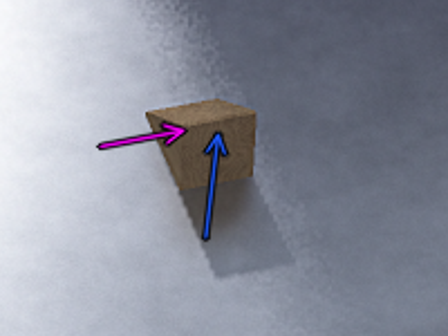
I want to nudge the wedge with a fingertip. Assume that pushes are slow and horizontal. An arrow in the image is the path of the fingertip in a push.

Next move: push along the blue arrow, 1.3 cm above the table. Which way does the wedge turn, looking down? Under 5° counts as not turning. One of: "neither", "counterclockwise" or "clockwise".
counterclockwise
